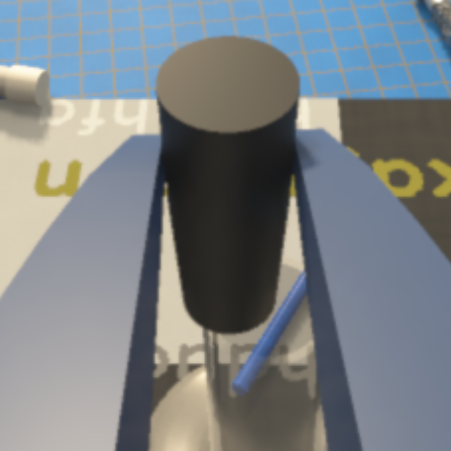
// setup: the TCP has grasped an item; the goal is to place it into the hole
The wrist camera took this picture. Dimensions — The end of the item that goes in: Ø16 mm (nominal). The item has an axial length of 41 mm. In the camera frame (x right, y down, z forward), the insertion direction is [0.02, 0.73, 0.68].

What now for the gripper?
Move the item 5.6 mm right and 1.6 mm to the far side. Then guide it straight in.

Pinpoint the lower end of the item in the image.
[229, 295]

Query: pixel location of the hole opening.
[267, 307]

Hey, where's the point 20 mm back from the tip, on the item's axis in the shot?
[228, 201]

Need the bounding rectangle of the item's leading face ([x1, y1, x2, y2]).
[182, 258, 276, 334]

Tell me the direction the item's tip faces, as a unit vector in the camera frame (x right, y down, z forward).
[0.00, 0.74, 0.68]

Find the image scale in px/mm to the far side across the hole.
5.6

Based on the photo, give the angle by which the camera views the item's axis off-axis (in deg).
36.9

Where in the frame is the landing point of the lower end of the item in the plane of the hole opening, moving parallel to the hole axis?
[230, 317]

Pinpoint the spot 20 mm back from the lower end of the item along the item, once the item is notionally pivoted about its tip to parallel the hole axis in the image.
[226, 202]

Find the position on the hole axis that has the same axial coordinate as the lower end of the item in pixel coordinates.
[268, 285]

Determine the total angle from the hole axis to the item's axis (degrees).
1.1
